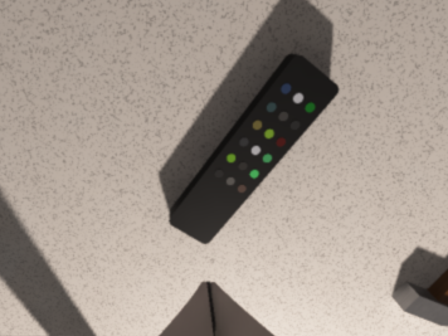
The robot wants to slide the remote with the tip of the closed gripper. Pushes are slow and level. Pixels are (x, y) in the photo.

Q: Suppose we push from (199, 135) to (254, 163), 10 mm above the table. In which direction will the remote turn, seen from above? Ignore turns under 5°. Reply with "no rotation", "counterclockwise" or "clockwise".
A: no rotation
